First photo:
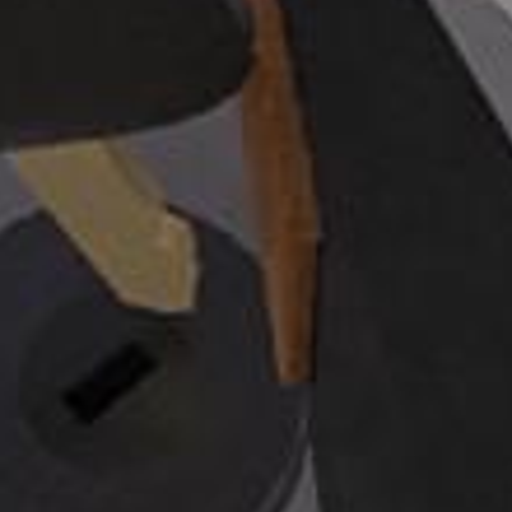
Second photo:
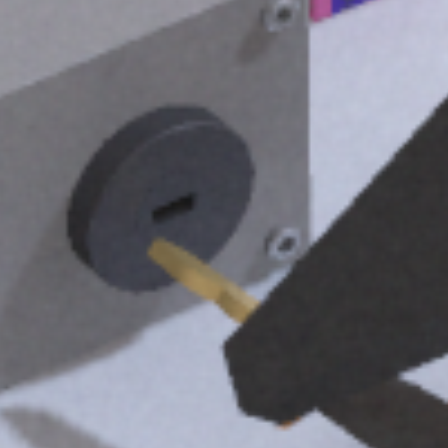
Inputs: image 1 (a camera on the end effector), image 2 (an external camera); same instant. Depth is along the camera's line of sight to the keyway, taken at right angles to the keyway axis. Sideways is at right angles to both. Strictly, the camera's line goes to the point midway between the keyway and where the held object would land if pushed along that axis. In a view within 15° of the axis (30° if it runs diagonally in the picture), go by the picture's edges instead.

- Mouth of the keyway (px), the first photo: [108, 381]
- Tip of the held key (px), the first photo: [179, 292]
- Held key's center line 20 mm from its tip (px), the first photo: [99, 186]
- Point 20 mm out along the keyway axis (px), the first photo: [83, 273]
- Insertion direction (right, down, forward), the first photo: [0.14, 0.55, 0.82]
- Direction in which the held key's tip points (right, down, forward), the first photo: [0.32, 0.51, 0.80]
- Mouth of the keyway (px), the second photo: [173, 209]
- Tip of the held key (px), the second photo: [155, 247]
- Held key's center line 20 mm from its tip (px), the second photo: [269, 327]
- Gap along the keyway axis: 5 mm
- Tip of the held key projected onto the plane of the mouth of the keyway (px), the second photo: [131, 227]
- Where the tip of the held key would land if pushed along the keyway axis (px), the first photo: [183, 319]
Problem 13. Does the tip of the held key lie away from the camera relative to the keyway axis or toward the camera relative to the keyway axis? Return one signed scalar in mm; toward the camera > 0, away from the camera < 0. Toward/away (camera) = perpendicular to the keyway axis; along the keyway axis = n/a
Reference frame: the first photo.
-3
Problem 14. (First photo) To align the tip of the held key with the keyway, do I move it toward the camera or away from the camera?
Toward
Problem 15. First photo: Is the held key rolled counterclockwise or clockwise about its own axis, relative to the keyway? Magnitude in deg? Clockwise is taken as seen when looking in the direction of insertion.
37.1° clockwise
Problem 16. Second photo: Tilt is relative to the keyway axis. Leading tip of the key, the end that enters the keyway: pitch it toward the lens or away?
Away
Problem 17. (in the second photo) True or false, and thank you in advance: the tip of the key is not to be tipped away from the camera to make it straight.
False
